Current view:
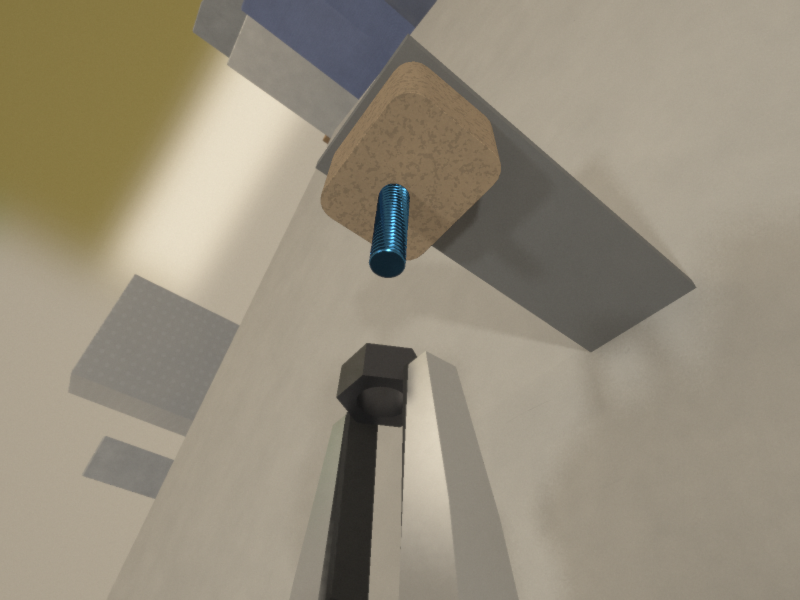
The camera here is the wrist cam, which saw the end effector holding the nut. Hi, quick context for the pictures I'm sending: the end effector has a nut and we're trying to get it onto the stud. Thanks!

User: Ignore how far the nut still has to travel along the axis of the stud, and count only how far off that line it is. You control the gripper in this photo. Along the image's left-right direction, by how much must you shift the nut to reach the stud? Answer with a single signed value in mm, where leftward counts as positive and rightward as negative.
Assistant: +1 mm
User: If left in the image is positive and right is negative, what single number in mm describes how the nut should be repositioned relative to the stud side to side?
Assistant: +1 mm
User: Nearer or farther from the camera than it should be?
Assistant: farther
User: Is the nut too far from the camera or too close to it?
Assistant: Too far from the camera, by 1 mm.
